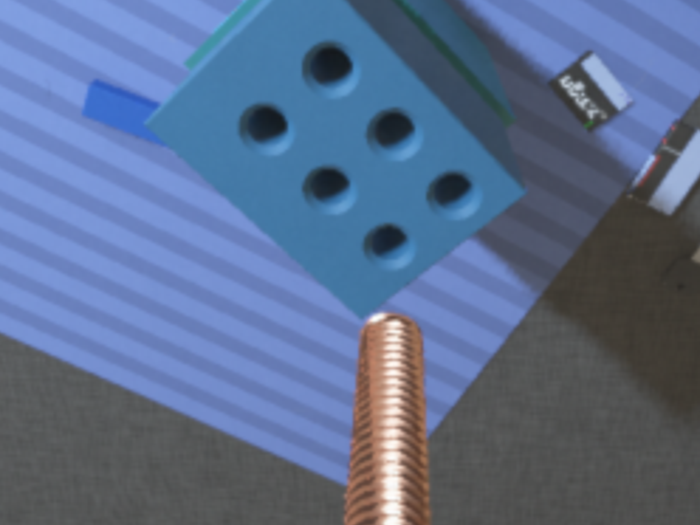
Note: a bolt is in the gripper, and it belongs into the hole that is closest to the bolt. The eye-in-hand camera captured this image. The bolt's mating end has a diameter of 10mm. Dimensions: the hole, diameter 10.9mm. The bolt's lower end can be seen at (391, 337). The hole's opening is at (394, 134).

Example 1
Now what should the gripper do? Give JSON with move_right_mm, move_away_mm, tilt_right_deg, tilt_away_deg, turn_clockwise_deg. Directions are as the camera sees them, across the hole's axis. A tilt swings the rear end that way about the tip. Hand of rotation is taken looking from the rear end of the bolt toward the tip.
{"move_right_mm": -0.3, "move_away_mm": 0.1, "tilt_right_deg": 0, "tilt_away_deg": 0, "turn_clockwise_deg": 0}
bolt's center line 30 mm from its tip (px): (387, 492)
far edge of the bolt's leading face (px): (390, 362)
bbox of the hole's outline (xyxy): [373, 115, 415, 154]
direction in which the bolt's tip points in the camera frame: [0.04, -0.41, 0.91]
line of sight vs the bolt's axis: 37 degrees
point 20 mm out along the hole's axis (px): (393, 165)
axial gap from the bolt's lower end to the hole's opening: 86 mm
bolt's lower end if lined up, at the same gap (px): (389, 337)
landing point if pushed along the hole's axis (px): (396, 134)
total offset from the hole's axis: 0 mm
